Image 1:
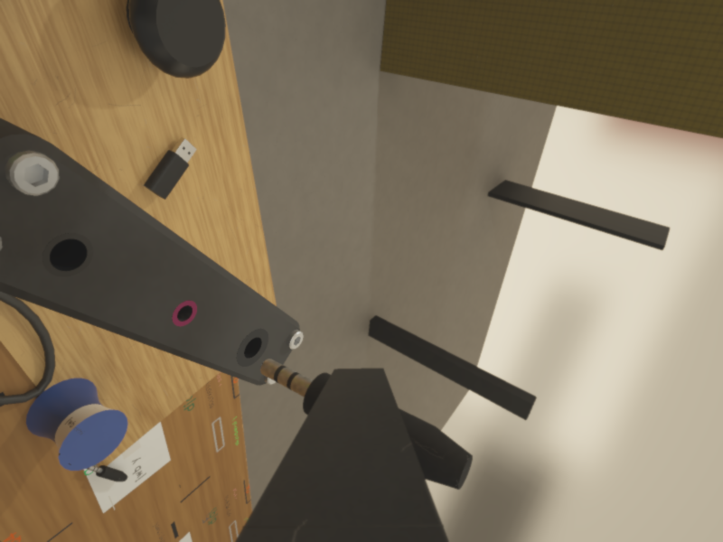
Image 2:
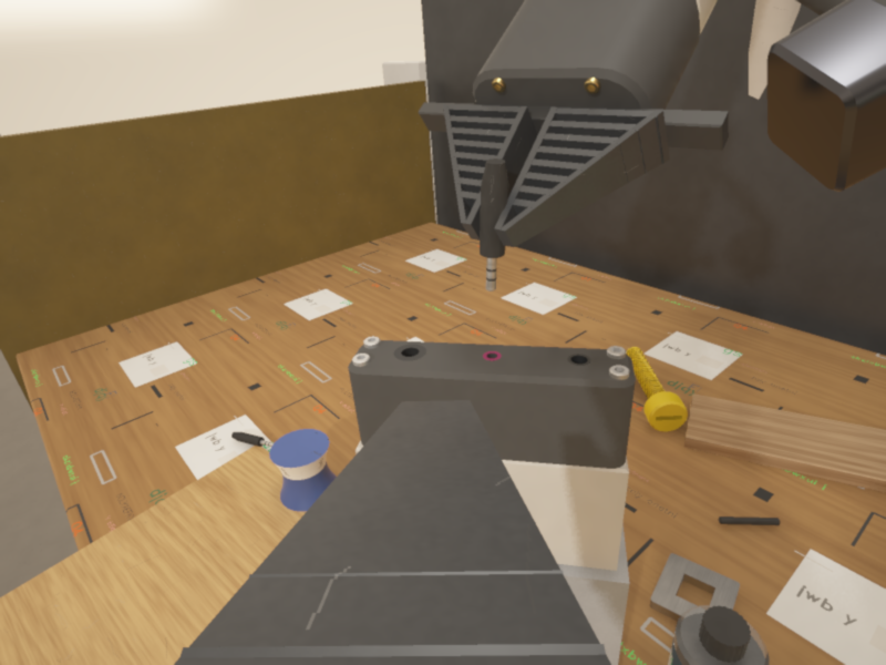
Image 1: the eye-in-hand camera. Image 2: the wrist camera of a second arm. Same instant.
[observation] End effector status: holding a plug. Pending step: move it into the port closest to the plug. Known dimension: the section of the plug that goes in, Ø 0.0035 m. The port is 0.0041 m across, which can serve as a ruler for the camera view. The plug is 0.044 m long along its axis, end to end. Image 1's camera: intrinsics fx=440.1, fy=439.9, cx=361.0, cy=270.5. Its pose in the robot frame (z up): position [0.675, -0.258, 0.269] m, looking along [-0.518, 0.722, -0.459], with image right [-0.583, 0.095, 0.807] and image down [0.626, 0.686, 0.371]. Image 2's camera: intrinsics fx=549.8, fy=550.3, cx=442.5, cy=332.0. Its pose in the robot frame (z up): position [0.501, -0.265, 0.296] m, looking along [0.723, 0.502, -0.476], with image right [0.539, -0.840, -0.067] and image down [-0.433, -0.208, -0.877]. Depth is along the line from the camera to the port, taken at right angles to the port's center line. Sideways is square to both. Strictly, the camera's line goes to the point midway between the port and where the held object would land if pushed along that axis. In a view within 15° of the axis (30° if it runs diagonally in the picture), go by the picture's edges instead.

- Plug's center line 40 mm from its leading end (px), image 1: (442, 460)
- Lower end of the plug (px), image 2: (490, 289)
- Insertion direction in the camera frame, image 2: [0.07, 0.88, 0.48]
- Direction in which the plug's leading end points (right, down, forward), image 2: [0.01, 0.83, 0.56]
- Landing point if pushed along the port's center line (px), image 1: (184, 312)
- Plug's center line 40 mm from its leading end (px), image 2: (495, 174)
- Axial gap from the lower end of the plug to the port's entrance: 26.5 mm
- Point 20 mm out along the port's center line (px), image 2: (490, 306)
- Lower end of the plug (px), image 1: (264, 365)
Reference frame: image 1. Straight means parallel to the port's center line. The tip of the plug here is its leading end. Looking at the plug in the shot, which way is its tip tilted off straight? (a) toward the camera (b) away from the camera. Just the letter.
b
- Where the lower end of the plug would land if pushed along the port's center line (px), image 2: (492, 356)
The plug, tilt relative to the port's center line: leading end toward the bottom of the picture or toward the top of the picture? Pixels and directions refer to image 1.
Down
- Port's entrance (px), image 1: (184, 313)
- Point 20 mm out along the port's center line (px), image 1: (243, 352)
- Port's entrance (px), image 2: (492, 355)
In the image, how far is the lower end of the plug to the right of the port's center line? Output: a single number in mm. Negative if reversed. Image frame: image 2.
0.2
